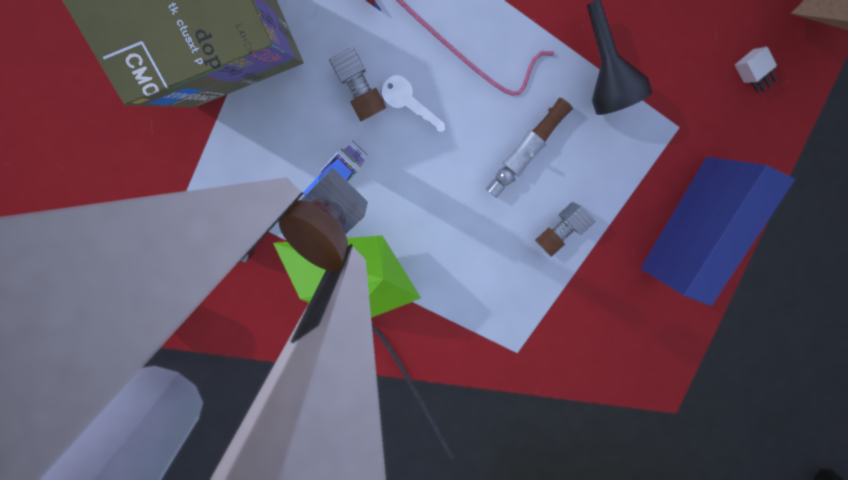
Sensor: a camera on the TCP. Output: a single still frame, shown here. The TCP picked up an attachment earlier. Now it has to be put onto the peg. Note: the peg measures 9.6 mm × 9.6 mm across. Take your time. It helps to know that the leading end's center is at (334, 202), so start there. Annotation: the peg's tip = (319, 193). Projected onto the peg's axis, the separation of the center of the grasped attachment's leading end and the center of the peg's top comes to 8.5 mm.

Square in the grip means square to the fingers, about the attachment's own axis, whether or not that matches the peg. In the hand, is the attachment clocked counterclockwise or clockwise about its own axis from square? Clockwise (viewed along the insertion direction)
Counterclockwise
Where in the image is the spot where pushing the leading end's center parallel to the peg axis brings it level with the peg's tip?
(337, 197)
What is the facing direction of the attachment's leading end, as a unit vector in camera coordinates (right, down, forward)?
[-0.07, -0.35, 0.93]
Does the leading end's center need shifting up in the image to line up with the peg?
Yes
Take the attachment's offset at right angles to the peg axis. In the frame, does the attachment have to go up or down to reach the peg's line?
It has to go up in the frame.
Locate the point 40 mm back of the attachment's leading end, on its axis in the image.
(312, 240)
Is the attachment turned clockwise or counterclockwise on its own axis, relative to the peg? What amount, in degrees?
Clockwise, 1.8 degrees
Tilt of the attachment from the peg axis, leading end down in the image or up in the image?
Up
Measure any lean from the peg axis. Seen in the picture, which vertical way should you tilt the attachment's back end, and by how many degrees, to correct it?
Up, 2.9°
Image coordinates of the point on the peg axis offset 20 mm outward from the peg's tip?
(309, 205)
